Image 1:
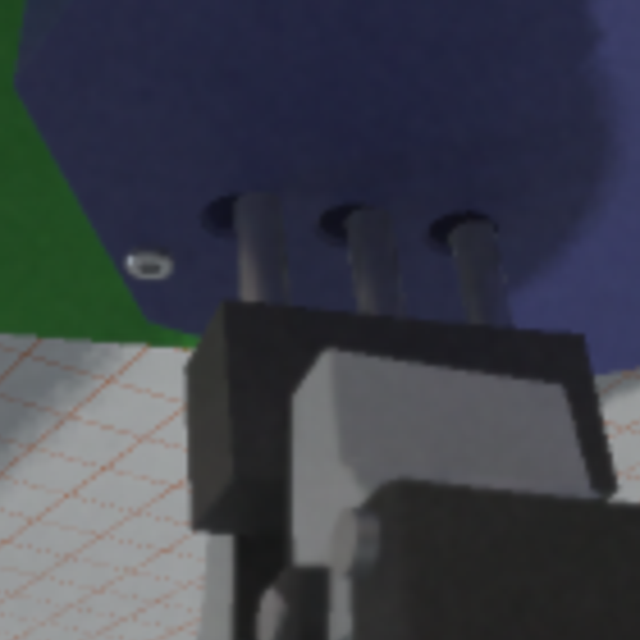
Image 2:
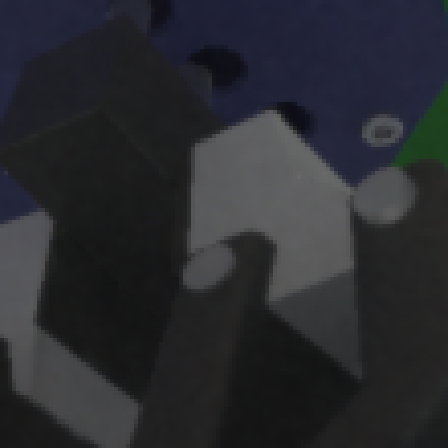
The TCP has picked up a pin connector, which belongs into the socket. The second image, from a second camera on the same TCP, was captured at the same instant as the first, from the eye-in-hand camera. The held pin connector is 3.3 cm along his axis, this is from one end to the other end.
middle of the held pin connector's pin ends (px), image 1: x=368, y=220
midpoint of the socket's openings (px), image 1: x=351, y=226
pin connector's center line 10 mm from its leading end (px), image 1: x=380, y=302
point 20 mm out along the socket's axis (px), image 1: x=365, y=393
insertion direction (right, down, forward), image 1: [-0.03, -0.72, 0.70]
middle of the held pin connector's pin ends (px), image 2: x=191, y=79
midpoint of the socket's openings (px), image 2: x=214, y=71
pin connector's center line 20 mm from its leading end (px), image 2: x=177, y=178
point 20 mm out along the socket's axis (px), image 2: x=207, y=175
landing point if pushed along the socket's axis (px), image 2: x=192, y=75
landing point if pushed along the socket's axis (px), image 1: x=368, y=213
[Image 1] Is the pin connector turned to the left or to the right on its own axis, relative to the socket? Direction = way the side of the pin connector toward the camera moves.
right
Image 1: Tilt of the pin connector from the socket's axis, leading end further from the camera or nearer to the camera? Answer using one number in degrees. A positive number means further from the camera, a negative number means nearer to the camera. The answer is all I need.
-2
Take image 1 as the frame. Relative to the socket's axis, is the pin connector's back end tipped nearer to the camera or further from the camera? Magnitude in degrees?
further, 2°
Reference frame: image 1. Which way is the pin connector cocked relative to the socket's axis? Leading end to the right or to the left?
left
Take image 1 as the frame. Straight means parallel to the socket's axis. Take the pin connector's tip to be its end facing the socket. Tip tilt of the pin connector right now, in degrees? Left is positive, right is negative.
+2°
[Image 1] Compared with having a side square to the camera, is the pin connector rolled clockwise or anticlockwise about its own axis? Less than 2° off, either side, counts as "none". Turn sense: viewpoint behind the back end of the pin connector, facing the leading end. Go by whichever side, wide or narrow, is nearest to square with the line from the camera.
clockwise
